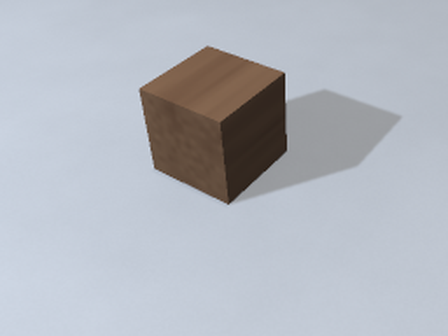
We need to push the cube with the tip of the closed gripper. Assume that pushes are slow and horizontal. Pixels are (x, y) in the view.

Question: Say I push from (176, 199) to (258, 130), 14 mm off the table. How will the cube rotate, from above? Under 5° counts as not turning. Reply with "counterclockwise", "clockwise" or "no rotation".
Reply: counterclockwise
